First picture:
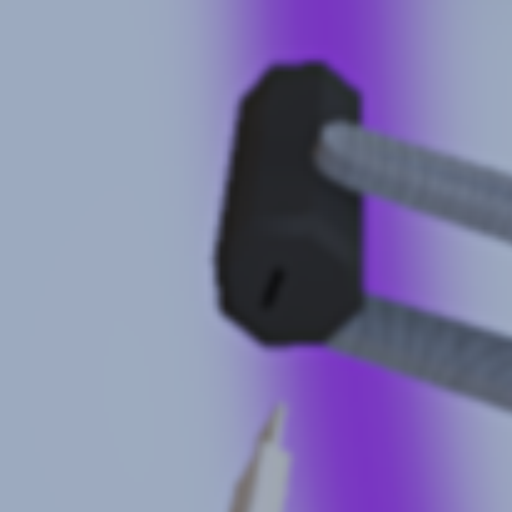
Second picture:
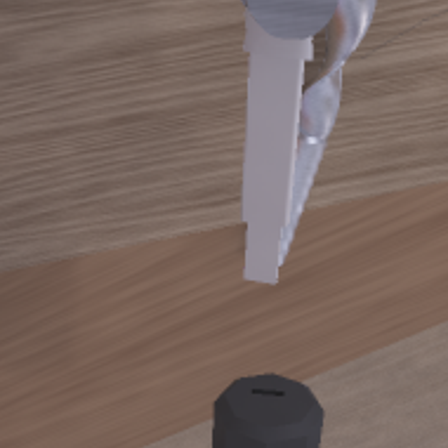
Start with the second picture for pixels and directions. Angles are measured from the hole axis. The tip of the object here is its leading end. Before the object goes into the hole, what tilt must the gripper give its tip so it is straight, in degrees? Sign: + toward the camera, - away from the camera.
-3°
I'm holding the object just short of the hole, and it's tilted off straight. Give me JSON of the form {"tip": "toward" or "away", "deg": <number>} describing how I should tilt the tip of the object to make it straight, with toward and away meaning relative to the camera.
{"tip": "away", "deg": 3}
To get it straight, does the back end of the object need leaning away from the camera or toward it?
Toward the camera
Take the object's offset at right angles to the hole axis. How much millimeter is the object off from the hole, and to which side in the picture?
3.0 mm to the left
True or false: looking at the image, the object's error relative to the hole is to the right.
False
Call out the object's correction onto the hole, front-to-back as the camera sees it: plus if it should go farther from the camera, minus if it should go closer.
+2.2 mm
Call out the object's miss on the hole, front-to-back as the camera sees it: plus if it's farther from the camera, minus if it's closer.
-2.2 mm
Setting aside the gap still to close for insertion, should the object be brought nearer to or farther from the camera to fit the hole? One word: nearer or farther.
farther
